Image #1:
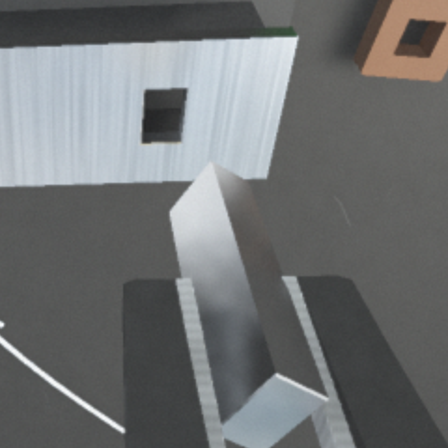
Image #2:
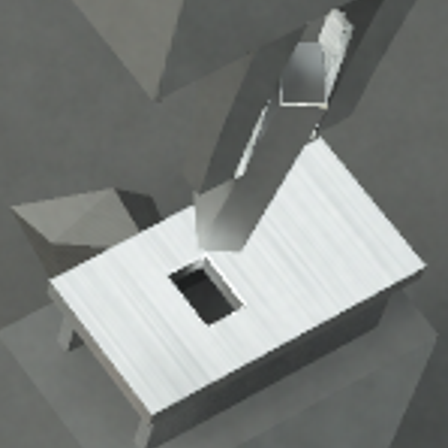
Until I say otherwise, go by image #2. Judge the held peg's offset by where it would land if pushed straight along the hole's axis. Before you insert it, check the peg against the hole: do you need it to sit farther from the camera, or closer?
Farther

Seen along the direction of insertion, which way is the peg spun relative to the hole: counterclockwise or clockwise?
It's spun clockwise.

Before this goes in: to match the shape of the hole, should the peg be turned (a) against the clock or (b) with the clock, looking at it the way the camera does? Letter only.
a

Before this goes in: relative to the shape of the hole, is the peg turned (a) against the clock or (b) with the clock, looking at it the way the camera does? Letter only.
b

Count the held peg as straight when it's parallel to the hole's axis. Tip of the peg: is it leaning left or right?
Left.

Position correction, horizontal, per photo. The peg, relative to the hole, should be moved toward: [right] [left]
Right

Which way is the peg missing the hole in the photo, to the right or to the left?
It's missing it to the left.

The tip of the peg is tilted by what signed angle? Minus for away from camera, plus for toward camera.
-3°

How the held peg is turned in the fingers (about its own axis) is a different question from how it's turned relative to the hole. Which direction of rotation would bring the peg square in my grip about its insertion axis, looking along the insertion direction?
Counterclockwise

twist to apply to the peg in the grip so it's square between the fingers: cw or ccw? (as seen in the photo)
ccw

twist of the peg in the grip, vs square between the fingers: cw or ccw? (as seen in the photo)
cw
